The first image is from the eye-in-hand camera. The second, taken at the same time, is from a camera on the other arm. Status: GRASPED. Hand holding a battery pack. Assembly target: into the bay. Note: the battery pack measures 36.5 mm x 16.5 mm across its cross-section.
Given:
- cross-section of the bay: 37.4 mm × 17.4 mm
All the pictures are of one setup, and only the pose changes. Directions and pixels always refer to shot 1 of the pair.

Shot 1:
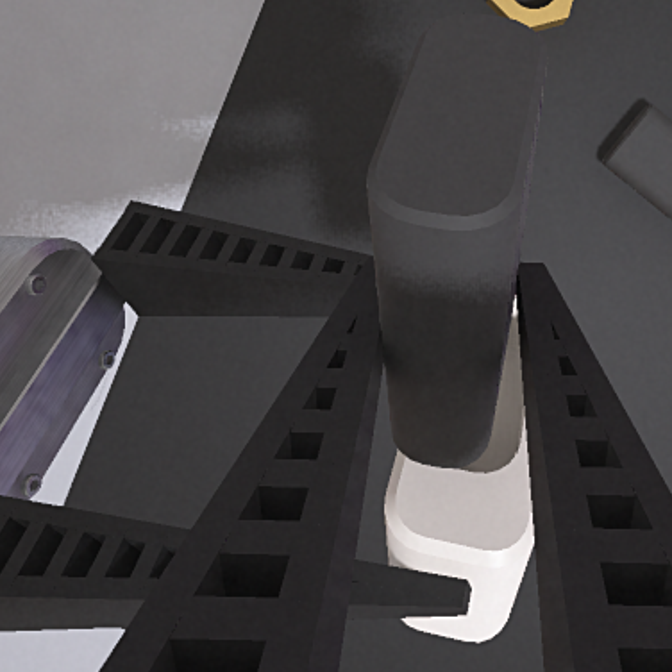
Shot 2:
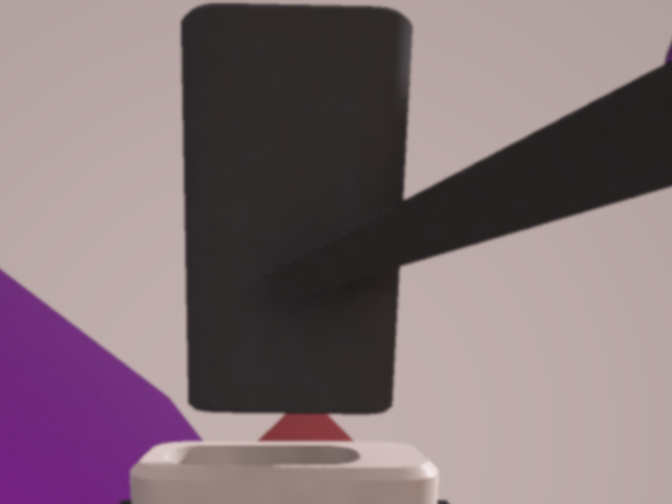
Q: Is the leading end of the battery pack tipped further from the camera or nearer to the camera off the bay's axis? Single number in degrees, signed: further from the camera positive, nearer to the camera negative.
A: +1
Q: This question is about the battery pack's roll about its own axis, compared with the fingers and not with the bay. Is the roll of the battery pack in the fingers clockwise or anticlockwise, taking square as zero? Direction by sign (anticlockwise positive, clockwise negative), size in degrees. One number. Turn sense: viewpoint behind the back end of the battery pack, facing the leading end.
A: -10
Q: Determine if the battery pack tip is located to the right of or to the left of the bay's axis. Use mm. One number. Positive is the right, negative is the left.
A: -5.4

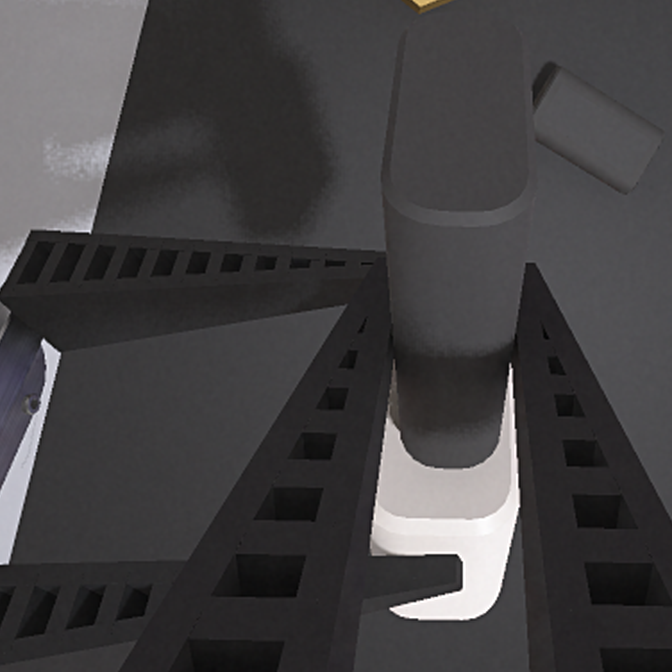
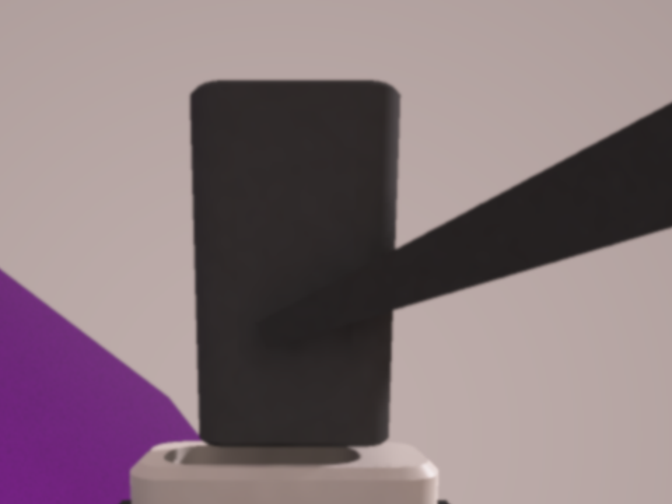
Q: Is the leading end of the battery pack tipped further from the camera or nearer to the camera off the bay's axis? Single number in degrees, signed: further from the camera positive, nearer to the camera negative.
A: 0
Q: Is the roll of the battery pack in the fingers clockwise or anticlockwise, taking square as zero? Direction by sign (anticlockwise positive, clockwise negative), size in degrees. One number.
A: 0
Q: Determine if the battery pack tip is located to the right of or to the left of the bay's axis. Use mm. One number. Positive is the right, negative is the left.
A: +1.9

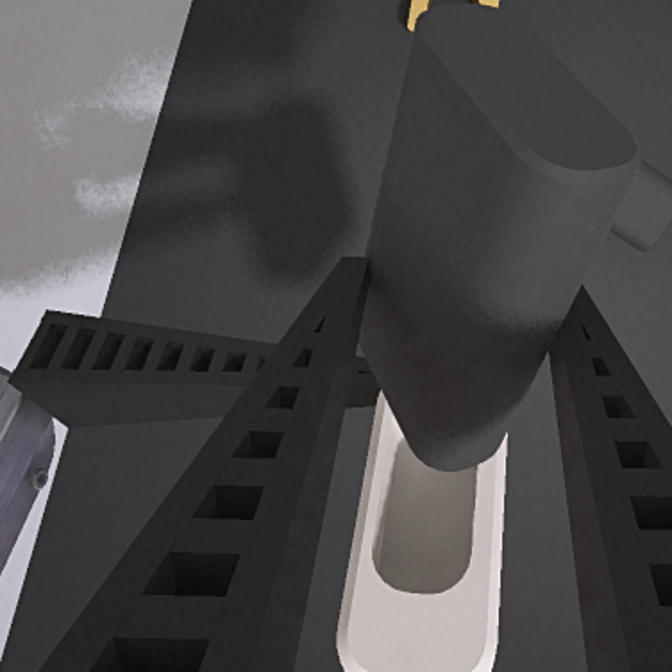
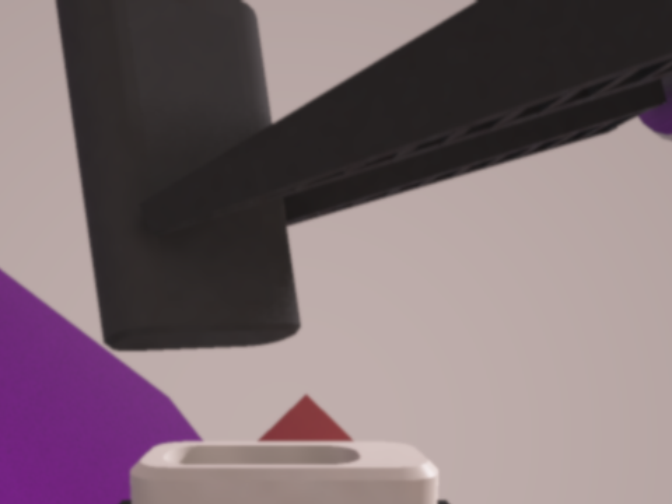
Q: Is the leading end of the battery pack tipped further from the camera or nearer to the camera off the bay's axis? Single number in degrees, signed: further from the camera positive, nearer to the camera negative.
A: -7
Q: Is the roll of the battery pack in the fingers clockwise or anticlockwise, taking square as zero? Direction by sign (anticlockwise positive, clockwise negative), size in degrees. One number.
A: +29
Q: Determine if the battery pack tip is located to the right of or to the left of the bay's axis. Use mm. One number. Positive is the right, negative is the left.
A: -0.9

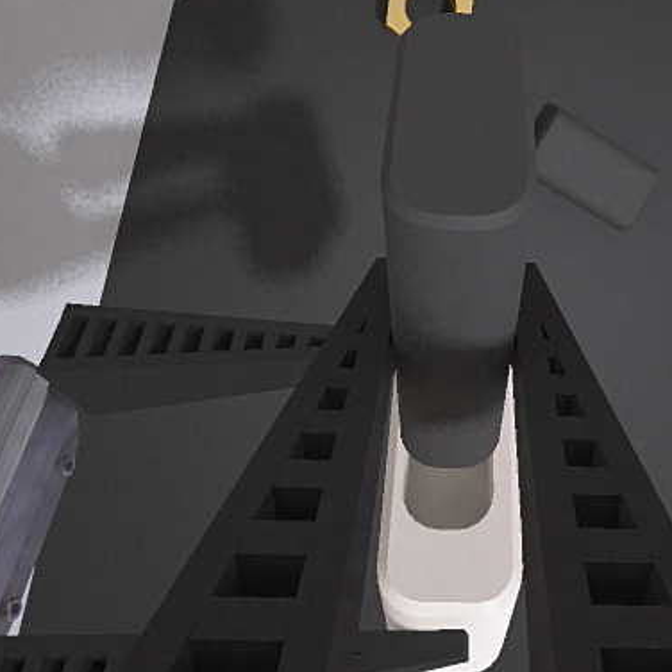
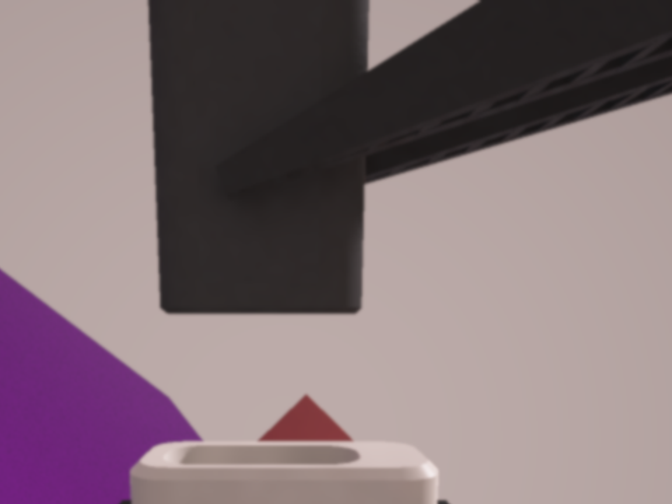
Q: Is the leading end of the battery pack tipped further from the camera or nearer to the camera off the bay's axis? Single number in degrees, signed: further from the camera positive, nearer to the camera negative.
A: 0
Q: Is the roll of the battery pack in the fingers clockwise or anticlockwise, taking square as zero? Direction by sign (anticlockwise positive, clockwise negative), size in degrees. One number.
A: 0
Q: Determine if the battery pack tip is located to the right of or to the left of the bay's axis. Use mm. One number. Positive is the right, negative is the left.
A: 0.0
